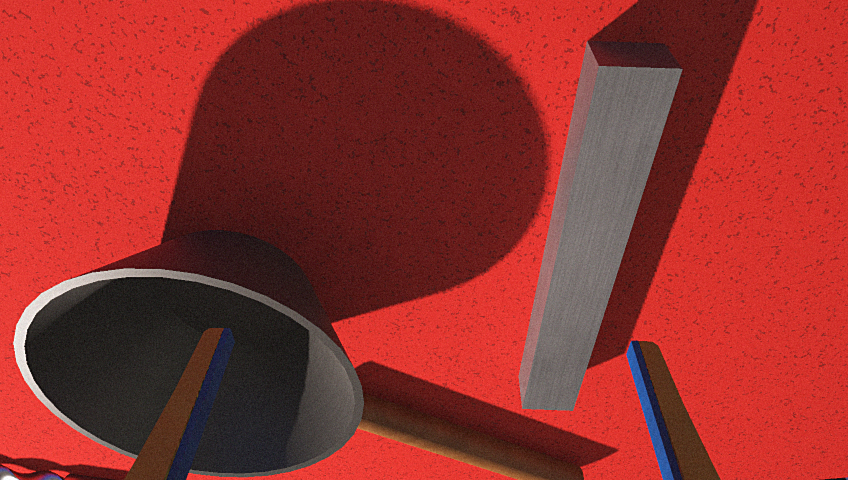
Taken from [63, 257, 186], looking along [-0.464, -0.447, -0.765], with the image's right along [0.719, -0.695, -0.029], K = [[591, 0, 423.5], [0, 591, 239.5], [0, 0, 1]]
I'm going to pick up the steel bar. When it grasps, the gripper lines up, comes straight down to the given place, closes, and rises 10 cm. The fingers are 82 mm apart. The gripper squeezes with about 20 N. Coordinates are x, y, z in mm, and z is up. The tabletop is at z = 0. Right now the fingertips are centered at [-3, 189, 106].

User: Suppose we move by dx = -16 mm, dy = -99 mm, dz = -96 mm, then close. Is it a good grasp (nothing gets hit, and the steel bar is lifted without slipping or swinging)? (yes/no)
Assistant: yes

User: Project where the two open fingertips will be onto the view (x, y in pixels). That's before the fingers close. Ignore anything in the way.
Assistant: [471, 291] and [667, 297]

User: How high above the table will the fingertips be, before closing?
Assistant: 10 mm

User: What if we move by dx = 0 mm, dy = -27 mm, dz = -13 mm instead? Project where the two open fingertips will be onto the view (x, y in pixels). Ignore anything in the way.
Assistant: [341, 349] and [676, 359]

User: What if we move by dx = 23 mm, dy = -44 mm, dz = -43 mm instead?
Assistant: [452, 256] and [747, 265]
